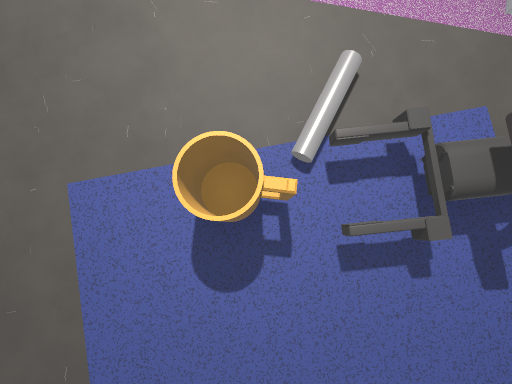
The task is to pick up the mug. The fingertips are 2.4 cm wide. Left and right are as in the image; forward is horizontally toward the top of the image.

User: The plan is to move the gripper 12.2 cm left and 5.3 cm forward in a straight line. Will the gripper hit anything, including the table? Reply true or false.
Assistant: true
